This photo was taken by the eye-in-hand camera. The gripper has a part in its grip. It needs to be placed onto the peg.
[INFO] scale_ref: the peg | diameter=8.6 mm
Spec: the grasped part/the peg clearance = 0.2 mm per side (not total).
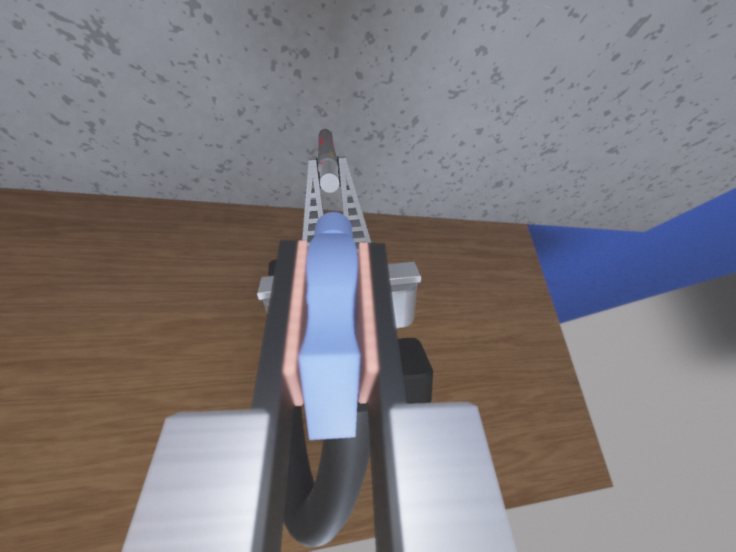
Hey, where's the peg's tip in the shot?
(329, 183)
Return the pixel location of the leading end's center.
(333, 228)
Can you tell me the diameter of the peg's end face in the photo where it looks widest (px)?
19
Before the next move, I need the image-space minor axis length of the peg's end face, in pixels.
19
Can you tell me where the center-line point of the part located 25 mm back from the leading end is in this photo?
(333, 269)
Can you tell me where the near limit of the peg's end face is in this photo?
(328, 173)
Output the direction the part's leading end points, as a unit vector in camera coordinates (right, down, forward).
[-0.09, -0.58, 0.81]
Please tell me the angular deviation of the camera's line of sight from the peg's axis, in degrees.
17
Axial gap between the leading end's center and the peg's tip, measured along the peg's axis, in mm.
40.7 mm
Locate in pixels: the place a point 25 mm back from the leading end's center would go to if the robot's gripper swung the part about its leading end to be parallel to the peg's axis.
(337, 267)
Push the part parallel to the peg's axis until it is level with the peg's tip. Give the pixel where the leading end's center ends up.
(330, 191)
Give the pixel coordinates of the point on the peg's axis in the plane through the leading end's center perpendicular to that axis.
(332, 219)
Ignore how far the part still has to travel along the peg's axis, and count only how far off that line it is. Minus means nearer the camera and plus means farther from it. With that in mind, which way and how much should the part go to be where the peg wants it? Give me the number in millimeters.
-3.7 mm
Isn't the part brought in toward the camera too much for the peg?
No
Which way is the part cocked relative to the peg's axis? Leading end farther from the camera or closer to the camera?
closer
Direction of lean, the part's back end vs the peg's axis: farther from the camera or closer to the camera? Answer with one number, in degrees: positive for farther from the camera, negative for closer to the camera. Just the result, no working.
+2
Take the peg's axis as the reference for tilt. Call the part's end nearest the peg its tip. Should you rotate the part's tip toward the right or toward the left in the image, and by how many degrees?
Toward the left, 3°
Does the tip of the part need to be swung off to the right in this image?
No.
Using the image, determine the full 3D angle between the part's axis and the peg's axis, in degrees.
3
